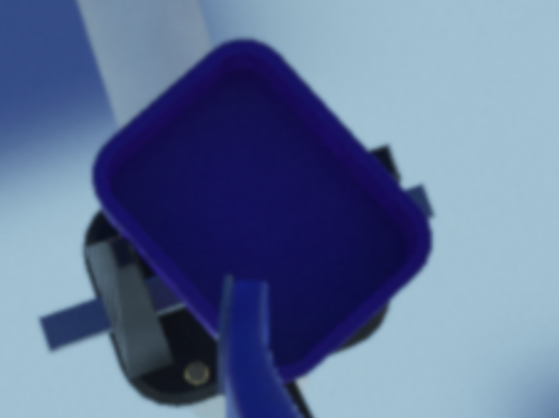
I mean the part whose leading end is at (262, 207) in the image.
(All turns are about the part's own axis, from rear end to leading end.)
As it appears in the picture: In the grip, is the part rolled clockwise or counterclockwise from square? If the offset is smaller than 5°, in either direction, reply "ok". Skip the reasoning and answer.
Counterclockwise
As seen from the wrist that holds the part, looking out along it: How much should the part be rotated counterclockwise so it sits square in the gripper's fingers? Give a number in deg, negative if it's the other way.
22
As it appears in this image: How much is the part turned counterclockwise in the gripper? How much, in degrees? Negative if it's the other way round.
22
